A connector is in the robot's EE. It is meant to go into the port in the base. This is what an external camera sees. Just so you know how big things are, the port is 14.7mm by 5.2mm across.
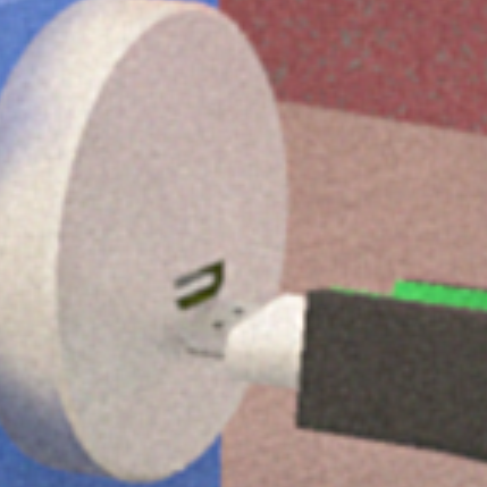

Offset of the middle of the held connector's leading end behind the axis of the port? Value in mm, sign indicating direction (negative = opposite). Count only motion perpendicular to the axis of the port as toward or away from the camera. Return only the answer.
2.2
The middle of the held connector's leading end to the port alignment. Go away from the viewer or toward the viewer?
Toward
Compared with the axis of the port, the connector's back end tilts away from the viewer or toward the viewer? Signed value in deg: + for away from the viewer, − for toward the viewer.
0
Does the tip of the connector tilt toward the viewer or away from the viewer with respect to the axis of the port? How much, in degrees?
0°
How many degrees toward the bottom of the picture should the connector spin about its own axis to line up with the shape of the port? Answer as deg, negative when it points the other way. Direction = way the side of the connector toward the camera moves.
-6
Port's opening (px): (199, 286)
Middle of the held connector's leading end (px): (203, 329)
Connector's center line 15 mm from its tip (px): (294, 341)
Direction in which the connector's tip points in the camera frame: [-0.90, -0.15, 0.40]
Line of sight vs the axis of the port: 62°
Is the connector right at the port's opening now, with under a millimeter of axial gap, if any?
Yes
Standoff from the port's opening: 0.4 mm
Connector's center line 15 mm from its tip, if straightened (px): (294, 341)
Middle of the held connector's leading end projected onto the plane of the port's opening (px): (201, 328)
